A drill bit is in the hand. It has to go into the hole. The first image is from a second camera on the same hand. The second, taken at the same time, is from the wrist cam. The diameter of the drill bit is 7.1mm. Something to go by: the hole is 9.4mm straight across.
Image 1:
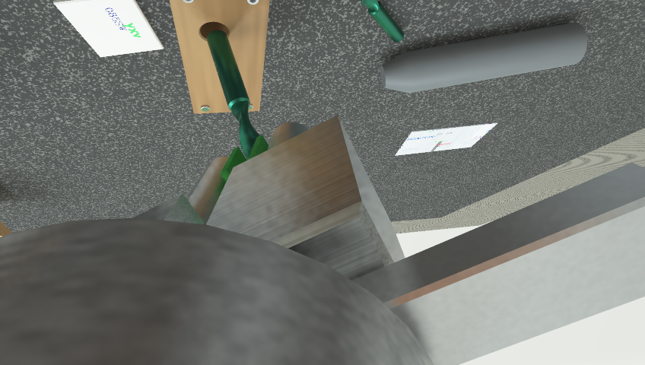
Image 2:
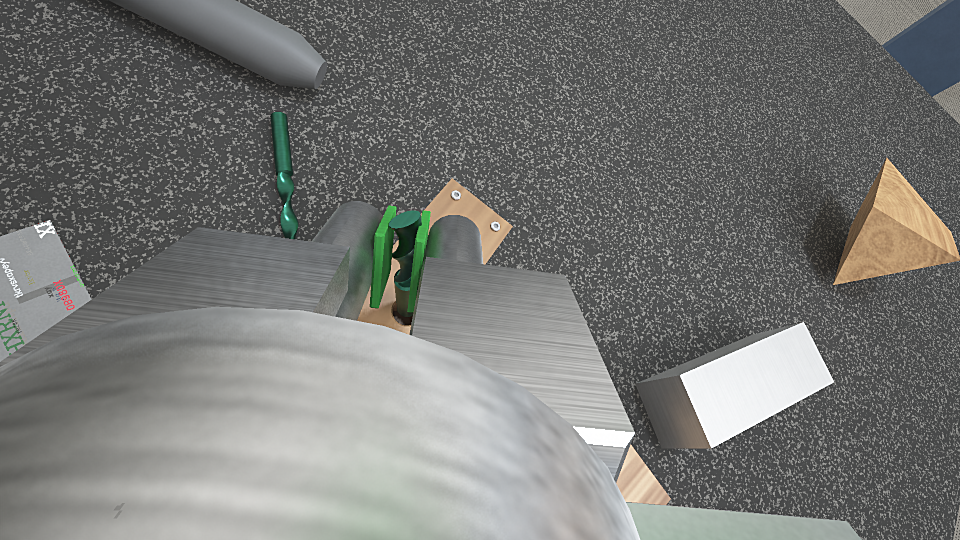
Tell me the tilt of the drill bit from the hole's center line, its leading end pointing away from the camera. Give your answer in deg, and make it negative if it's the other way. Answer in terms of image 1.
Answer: 6.5

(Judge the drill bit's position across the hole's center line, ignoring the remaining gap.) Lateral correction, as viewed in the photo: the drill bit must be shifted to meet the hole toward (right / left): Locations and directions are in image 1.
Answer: Left

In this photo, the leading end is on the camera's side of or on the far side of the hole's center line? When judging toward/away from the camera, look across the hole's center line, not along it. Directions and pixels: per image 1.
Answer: Far side

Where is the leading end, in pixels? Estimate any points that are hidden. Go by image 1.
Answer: [216, 36]

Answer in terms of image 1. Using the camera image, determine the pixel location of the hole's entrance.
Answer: [214, 32]

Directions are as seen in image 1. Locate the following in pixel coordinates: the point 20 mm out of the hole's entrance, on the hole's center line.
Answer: [218, 82]

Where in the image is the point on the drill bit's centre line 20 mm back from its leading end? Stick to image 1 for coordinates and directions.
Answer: [231, 81]

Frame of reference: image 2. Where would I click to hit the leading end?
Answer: [407, 307]

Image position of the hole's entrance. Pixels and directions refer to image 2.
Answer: [406, 311]

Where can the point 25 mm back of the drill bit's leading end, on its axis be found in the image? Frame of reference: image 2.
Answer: [406, 284]

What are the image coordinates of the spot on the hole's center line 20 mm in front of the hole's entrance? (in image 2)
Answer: [419, 295]

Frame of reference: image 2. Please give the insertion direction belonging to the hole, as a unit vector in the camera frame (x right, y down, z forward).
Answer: [-0.33, 0.34, 0.88]

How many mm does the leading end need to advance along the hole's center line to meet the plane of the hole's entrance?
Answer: 0.7 mm

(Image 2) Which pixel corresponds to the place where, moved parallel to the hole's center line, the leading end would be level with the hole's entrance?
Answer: [406, 307]

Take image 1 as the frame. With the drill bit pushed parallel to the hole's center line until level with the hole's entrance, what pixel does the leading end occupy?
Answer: [216, 35]

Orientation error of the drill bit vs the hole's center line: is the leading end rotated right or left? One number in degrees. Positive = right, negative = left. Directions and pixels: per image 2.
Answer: 11.7

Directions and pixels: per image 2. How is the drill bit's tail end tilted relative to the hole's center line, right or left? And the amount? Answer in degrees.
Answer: 11.7 deg left
